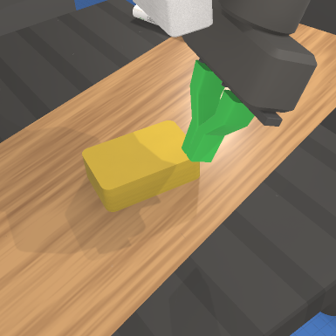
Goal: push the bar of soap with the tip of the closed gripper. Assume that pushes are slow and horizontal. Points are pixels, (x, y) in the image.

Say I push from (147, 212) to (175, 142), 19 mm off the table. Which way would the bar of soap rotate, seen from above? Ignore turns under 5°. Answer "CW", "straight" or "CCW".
CCW
